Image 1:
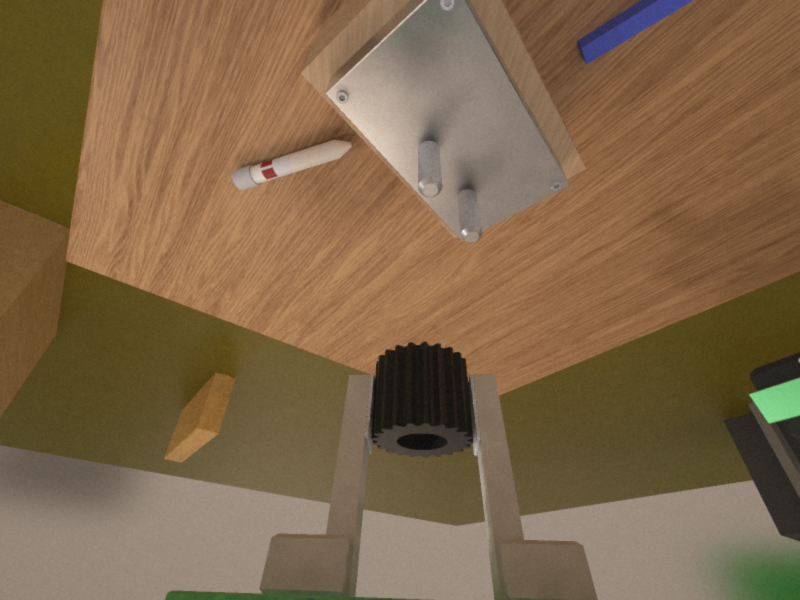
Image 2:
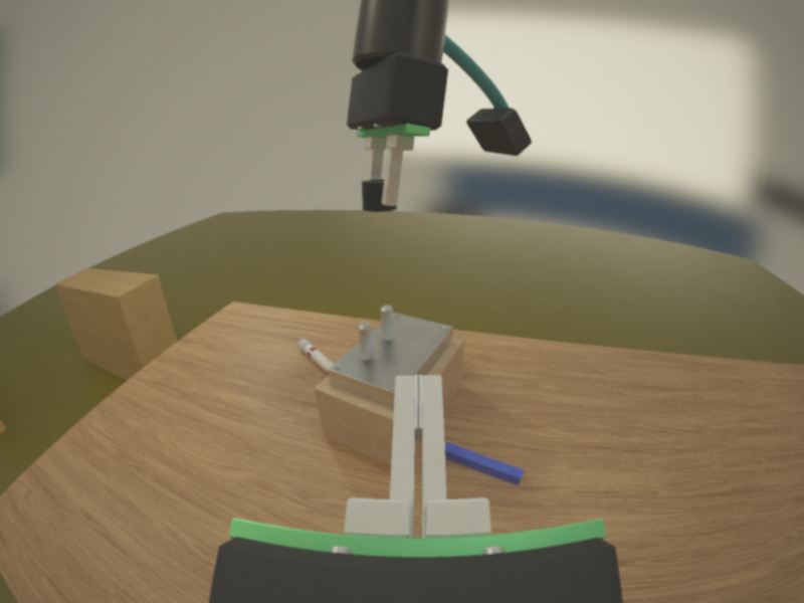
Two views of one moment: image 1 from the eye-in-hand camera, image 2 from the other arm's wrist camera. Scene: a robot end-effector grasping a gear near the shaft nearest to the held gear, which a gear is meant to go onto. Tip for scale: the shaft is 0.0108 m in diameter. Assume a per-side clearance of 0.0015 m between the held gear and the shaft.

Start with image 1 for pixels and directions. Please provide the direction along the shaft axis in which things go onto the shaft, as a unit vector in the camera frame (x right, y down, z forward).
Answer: [0.03, -0.78, 0.62]

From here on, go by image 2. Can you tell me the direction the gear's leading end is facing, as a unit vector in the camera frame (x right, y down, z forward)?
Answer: [0.01, 0.90, 0.44]

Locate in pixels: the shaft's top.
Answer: (386, 306)

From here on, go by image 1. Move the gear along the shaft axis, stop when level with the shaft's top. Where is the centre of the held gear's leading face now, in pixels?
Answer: (419, 193)

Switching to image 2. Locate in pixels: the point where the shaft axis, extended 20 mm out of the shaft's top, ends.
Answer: (386, 285)

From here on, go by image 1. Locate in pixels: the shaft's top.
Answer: (430, 190)

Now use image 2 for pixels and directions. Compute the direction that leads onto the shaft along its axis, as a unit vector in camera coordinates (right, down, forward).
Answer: [0.01, 0.90, 0.44]

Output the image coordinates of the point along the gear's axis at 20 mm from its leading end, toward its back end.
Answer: (379, 184)

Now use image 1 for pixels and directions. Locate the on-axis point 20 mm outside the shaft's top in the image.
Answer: (431, 220)

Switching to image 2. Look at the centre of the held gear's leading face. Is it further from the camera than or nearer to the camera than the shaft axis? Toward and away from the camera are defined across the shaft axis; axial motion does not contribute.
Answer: further

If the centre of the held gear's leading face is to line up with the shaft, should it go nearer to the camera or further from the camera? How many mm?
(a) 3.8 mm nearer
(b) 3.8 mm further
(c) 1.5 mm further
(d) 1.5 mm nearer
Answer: a

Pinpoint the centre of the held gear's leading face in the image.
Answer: (379, 209)

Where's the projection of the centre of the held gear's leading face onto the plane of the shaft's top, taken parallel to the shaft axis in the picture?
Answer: (382, 305)

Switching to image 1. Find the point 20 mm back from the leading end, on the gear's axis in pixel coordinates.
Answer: (421, 429)

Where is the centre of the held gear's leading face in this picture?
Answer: (421, 365)

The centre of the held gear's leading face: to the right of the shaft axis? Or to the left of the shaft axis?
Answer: left

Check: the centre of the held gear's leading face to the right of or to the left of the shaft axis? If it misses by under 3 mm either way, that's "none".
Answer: left
